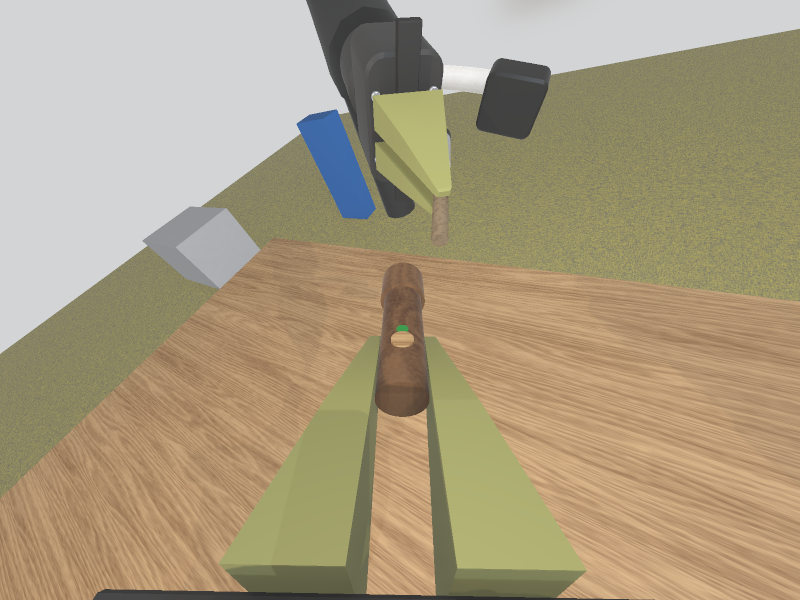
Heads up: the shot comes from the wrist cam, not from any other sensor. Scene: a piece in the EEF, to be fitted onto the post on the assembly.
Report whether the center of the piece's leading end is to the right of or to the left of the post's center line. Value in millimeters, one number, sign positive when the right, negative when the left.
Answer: -14
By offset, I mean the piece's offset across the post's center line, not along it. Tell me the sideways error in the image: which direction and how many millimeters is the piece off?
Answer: Left, 14 mm
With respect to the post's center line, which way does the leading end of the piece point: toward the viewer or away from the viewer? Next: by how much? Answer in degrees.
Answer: away, 23°
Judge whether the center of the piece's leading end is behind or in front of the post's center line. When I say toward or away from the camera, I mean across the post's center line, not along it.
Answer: behind
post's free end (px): (439, 240)
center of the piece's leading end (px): (402, 279)
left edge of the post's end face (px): (430, 240)
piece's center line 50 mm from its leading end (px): (402, 365)
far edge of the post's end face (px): (438, 246)
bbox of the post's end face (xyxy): [430, 234, 448, 246]
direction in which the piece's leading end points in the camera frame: [0.01, -0.55, 0.84]
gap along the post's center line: 7 mm
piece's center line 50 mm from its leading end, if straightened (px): (389, 395)
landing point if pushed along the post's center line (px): (404, 267)
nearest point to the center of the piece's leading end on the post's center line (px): (439, 253)
